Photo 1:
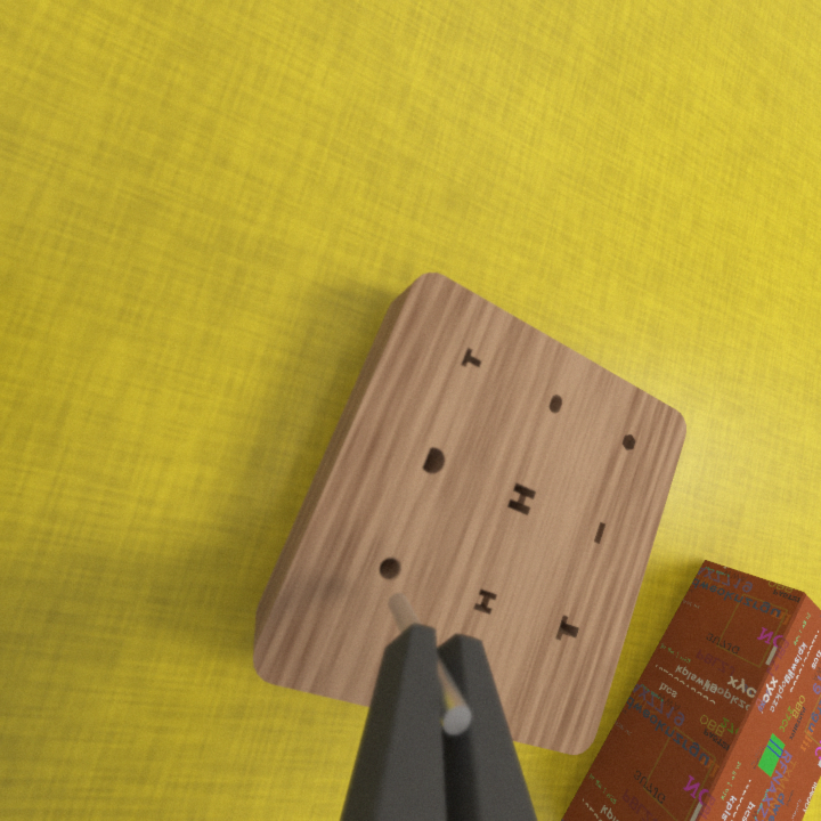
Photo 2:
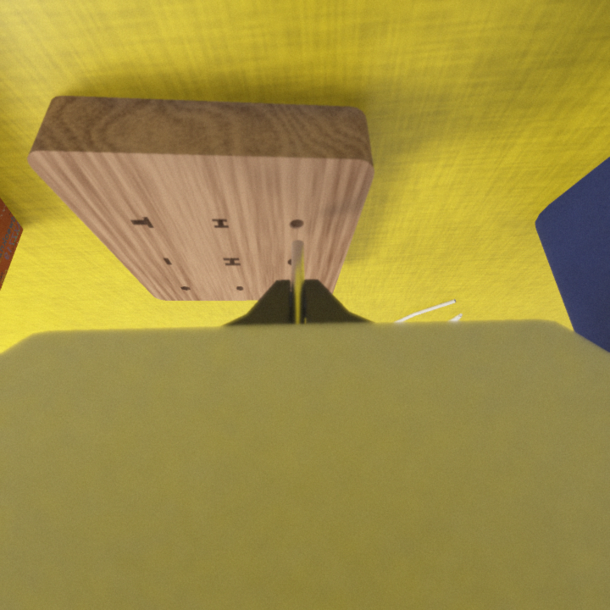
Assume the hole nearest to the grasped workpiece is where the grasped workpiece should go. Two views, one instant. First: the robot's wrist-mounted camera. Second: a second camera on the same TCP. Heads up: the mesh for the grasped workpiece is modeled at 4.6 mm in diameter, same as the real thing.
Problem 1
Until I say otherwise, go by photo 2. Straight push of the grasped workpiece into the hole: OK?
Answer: Not yet. Swing the grasped workpiece's back end 6° away from the camera, pivoting on its tip. Move the grasped workpiece 4 mm away from the camera. Then push it straight in.
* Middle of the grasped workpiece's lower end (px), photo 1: (397, 602)
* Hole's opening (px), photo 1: (389, 569)
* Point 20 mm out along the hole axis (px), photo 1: (415, 600)
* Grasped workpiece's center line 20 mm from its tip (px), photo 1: (426, 659)
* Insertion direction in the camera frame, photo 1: [-0.31, 0.03, 0.95]
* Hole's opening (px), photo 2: (297, 224)
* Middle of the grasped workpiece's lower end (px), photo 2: (297, 244)
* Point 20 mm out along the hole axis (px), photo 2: (298, 269)
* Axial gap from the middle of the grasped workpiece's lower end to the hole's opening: 12 mm
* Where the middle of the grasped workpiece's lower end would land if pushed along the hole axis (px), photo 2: (297, 218)
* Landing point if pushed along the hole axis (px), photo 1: (384, 584)

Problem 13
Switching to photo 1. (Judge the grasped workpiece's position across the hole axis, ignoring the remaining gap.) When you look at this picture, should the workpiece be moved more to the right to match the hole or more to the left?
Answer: right

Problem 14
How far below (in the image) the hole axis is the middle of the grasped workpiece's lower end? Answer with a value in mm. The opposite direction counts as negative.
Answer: 4
